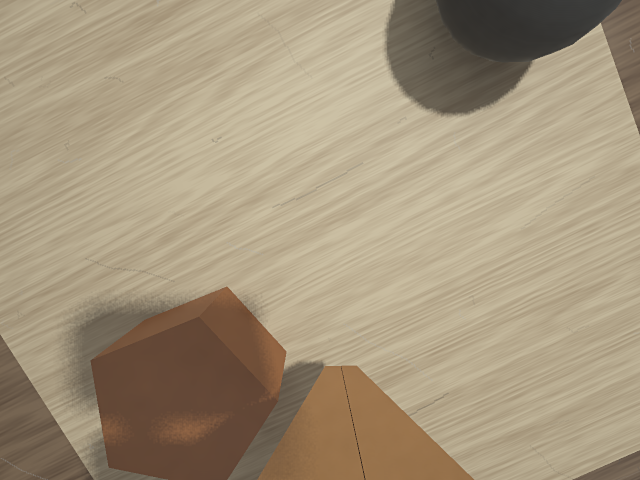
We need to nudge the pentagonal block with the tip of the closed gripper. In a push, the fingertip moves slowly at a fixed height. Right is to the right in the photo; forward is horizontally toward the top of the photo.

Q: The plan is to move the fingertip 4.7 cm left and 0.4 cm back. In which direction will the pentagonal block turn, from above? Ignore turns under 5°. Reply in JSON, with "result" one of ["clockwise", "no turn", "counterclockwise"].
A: {"result": "no turn"}

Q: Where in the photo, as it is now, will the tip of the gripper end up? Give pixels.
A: (216, 393)

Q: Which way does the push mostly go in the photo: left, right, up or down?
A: left
